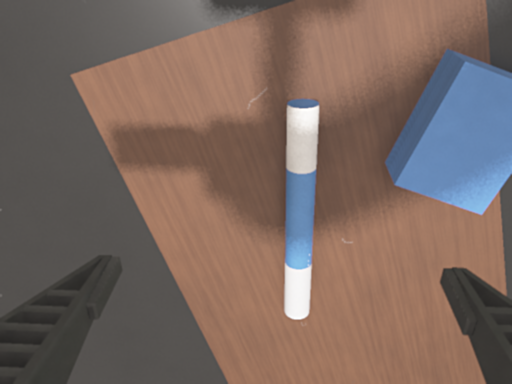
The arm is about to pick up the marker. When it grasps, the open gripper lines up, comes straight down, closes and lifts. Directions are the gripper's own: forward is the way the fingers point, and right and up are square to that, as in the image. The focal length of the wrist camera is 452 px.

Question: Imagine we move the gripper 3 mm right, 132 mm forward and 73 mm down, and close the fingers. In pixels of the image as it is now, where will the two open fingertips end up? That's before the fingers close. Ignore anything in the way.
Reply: (215, 220) and (354, 224)

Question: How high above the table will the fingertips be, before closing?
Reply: 7 mm

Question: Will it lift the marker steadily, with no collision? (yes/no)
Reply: yes

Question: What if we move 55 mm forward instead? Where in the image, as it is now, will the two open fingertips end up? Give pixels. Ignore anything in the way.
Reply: (169, 168) and (395, 173)

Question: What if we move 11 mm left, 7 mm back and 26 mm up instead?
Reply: (45, 188) and (423, 198)
